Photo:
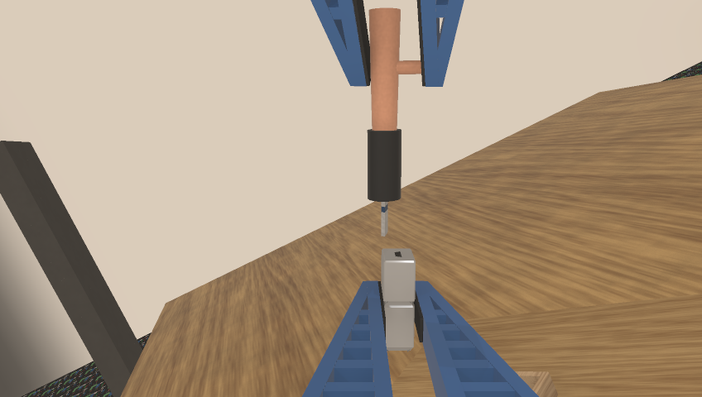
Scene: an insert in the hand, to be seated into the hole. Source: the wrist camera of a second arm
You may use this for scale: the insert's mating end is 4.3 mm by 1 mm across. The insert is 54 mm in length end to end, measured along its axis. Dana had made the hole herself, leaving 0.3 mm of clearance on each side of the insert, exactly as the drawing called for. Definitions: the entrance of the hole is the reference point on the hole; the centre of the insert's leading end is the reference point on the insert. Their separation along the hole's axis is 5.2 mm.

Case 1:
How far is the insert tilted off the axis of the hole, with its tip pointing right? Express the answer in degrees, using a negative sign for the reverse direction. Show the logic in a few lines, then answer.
Tip at (384, 234)
50 mm back along its center line: (384, 26)
If it were straight, that would be at (386, 26)
The difference has a component of 1.8 px left
At about 4.3 px/mm, that's 1.8 / 4.3 = 0.4 mm
Its back end leans asin(0.4 / 50) = 0° that way
=> 0
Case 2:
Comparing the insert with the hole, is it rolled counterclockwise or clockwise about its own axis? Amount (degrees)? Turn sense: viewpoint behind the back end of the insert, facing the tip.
13° clockwise
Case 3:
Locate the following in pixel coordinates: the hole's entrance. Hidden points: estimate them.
(398, 254)
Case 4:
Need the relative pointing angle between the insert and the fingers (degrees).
42
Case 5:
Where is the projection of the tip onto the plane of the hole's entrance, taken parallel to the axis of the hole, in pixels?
(384, 254)
